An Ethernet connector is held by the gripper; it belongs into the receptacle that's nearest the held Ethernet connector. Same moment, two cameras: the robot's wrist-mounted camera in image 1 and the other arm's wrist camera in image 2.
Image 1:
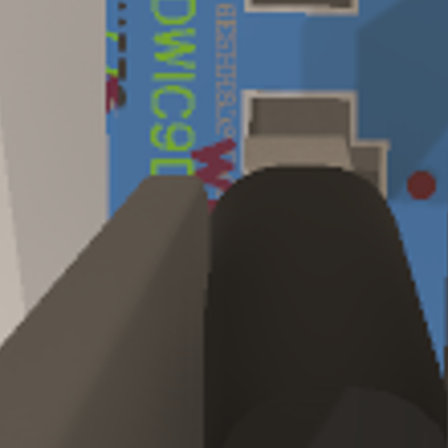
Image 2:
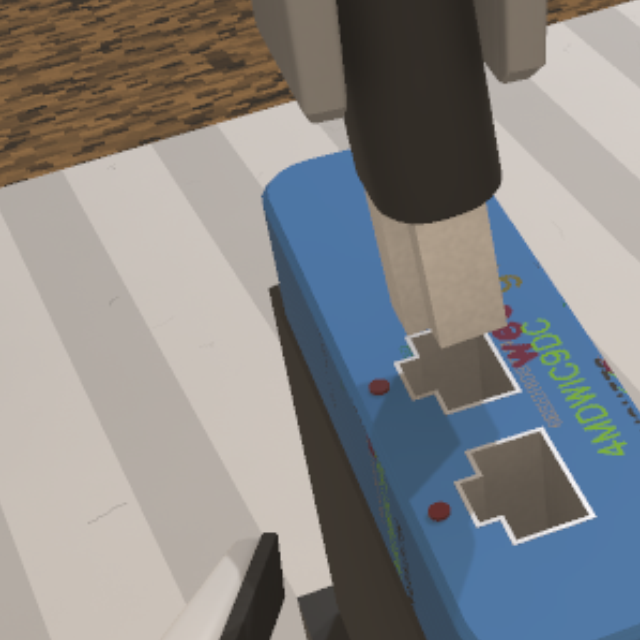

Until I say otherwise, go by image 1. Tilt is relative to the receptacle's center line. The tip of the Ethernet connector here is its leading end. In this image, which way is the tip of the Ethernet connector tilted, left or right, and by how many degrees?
Left, 4 degrees
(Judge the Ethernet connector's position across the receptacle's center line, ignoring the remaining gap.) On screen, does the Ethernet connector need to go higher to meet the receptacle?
Yes
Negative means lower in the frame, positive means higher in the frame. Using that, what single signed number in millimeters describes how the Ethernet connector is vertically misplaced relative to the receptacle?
-1.0 mm
